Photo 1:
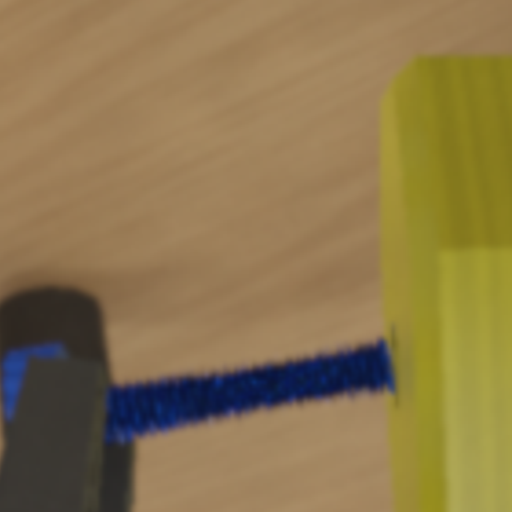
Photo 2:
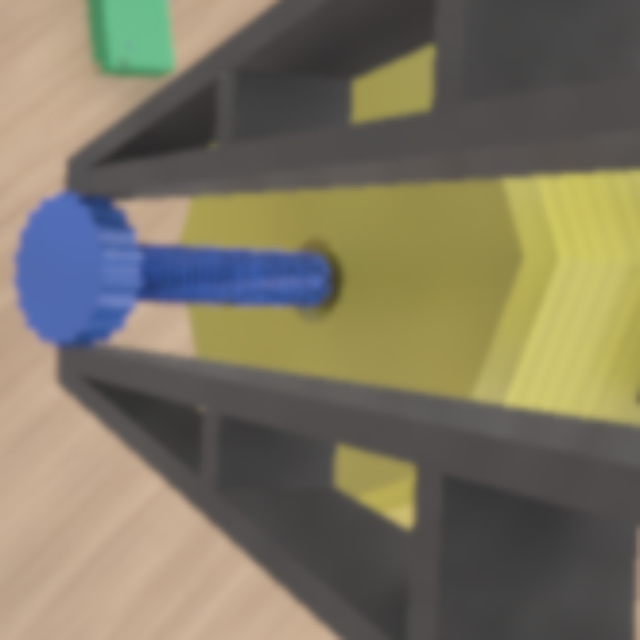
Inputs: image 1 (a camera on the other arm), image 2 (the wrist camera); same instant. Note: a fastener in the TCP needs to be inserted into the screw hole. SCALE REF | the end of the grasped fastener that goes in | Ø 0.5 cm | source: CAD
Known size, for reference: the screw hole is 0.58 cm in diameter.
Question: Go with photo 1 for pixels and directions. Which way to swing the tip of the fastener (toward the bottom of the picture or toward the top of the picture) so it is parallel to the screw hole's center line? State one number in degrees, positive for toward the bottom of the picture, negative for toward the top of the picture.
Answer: +7.4
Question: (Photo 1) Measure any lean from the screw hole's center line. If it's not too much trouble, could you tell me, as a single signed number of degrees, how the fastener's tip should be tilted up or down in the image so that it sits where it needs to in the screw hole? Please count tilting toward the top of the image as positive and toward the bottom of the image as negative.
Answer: -7.4°
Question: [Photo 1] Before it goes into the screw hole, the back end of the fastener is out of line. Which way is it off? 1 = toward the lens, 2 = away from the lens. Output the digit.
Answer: 1
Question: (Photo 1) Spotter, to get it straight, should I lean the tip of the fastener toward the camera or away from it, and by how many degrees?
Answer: Toward the camera, 2.0°
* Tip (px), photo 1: (390, 365)
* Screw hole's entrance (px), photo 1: (395, 365)
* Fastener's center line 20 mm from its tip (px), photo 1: (135, 409)
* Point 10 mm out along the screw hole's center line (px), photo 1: (269, 370)
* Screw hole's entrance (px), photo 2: (314, 280)
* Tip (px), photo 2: (311, 280)
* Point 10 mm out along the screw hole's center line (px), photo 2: (222, 276)
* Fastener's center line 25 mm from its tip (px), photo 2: (89, 270)
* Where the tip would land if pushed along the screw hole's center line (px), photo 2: (314, 280)
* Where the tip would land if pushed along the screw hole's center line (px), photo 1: (395, 365)
